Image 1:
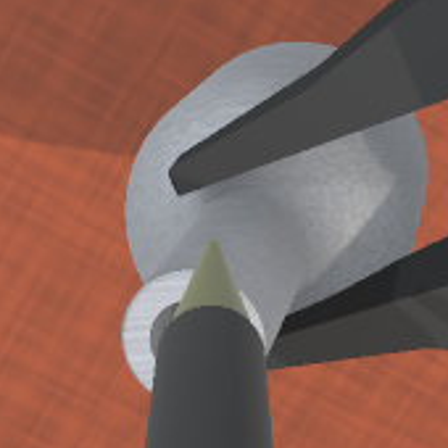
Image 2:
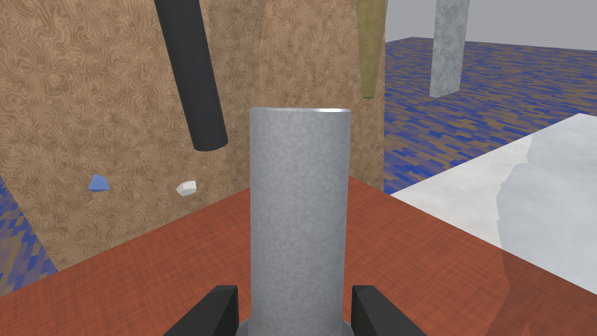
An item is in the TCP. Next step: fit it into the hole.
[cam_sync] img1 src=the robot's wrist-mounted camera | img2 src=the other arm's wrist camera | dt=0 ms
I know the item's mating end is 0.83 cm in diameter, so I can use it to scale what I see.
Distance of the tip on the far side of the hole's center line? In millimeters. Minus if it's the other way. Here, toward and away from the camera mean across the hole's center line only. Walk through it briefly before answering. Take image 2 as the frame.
Image 2: tip at (368, 97), hole at (300, 107)
Image 1: tip at (213, 247), hole at (192, 342)
Let g be the gap along the axis, d the offset away from image 2's camera, and s the offset to the right in image 2
s ≈ 9.9 mm
In image 2 it looks 1.5 mm out along the axis: 1.0 g + 0.01 d = 1.5
In image 1 it looks -9.6 mm out along the axis: 0.39 g + 0.69 d - 0.61 s = -9.6
Solving: g = 1.6 mm, d = -6.0 mm
=> -6.0

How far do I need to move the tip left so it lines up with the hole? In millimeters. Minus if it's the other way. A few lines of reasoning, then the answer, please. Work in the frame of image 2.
Tip at (368, 97), hole at (300, 107)
Gap along the axis ≈ 1.6 mm
Pushed straight in, it lands at (367, 109)
Its miss has a component of 66.9 px right
Scale that way ≈ 6.77 px/mm
Offset = 66.9 / 6.77 = 9.9 mm
=> 9.9

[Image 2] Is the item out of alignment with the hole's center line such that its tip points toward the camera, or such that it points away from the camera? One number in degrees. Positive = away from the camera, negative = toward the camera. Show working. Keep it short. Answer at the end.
Tip at (368, 97)
10 mm back along its center line: (371, 18)
If it were straight, that would be at (372, 20)
The difference has a component of 3.9 px toward the camera
At about 2.14 px/mm, that's 3.9 / 2.14 = 1.8 mm
Its rear end leans asin(1.8 / 10) = 10° that way, so its tip points away from the camera
=> 10
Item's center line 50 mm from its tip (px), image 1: (209, 419)
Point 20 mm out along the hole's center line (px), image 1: (149, 410)
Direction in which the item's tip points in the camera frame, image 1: [0.00, -0.23, 0.97]
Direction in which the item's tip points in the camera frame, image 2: [0.04, 0.93, 0.35]
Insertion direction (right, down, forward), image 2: [-0.02, 0.98, 0.18]
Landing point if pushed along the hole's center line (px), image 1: (216, 243)
